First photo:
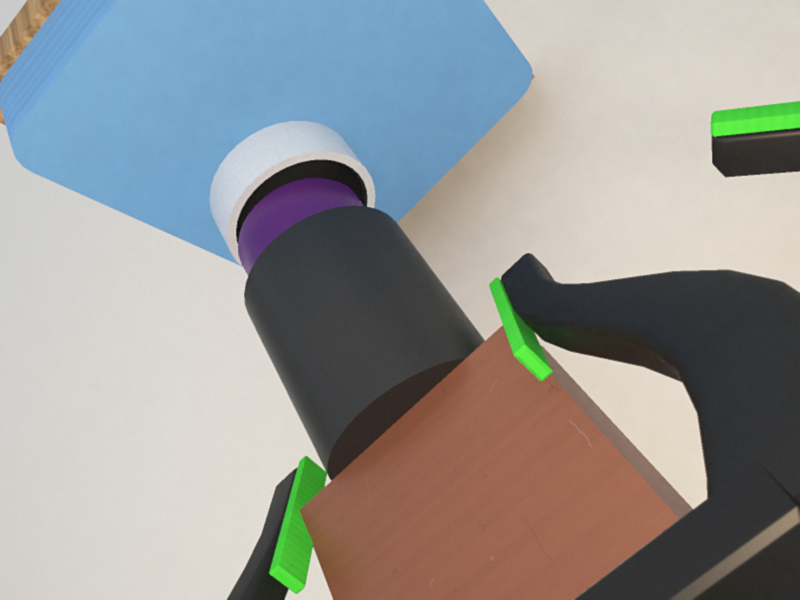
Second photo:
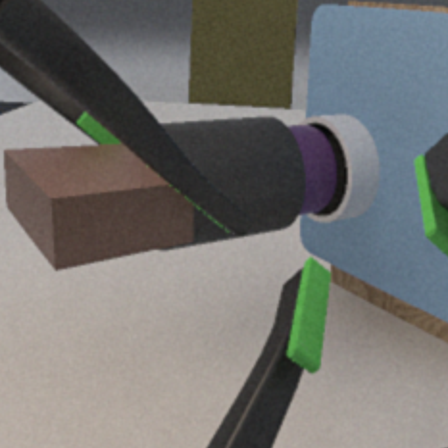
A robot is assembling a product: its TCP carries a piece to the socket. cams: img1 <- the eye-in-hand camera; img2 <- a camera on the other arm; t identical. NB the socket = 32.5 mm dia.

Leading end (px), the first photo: (299, 230)
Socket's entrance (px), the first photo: (304, 219)
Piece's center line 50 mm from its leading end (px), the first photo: (396, 386)
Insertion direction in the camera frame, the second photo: [0.74, -0.07, 0.67]
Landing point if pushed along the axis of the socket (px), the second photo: (313, 168)
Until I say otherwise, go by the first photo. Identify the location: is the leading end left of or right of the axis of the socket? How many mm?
Left, 2.3 mm
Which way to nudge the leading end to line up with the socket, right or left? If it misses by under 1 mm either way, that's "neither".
Right
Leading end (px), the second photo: (309, 168)
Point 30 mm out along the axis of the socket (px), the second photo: (245, 178)
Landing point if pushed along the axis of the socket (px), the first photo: (297, 226)
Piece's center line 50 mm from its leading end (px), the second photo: (184, 184)
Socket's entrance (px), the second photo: (317, 169)
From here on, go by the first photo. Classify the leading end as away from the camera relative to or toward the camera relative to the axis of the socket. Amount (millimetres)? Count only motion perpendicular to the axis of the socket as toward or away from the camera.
Away, 0.9 mm
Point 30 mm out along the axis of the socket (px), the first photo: (358, 304)
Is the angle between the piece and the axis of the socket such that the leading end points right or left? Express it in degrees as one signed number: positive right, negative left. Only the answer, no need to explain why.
0
